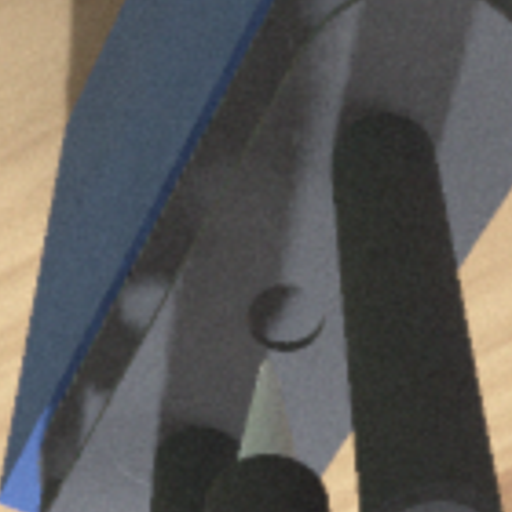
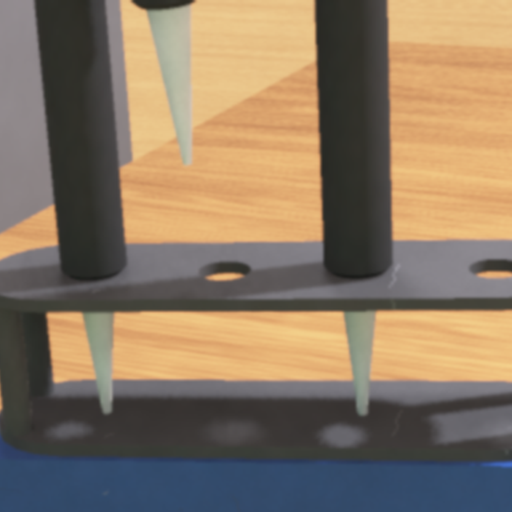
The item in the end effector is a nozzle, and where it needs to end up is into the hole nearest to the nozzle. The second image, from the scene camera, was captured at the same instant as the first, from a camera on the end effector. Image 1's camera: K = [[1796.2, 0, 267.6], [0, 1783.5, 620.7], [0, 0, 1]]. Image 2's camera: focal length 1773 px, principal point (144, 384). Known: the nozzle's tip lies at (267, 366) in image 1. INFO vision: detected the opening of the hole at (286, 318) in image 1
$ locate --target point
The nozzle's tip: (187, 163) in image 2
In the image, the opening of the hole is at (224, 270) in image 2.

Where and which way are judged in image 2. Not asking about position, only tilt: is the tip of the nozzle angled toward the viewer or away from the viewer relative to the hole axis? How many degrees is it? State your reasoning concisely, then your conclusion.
If it were straight, the nozzle would be seen about 74° from end-on
It's seen about 72° from end-on
Its rear end leans 74 - 72 = 2° toward the viewer, so its tip points away from the viewer
=> away, 2 degrees

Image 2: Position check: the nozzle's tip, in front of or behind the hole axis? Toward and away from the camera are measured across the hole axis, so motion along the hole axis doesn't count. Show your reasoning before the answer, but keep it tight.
Image 2: tip at (187, 163), hole at (224, 270)
Image 1: tip at (267, 366), hole at (286, 318)
Let g be the gap along the axis, d the offset away from image 2's camera, and s the offset to the right in image 2
s ≈ -4.9 mm
In image 2 it looks 17.2 mm out along the axis: 0.94 g + 0.34 d = 17.2
In image 1 it looks -2.0 mm across the axis (right is positive): 0.94 d - 0.34 s = -2.0
Solving: g = 19.7 mm, d = -3.9 mm
=> in front

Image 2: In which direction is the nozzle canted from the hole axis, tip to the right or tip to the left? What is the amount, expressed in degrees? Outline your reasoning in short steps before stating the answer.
Tip at (187, 163)
20 mm back along its center line: (172, 39)
If it were straight, that would be at (179, 38)
The difference has a component of 6.8 px to the left
At about 6.51 px/mm, that's 6.8 / 6.51 = 1.0 mm
Its rear end leans asin(1.0 / 20) = 3° that way, so its tip points to the right
=> right, 3 degrees
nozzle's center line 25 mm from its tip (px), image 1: (267, 495)
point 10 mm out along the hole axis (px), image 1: (287, 365)
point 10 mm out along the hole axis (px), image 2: (221, 212)
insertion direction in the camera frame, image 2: [0.07, 0.91, 0.40]
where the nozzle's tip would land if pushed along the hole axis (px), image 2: (195, 280)
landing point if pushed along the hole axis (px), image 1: (266, 273)

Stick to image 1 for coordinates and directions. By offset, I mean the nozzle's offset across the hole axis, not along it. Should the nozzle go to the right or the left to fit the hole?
It should go to the right.
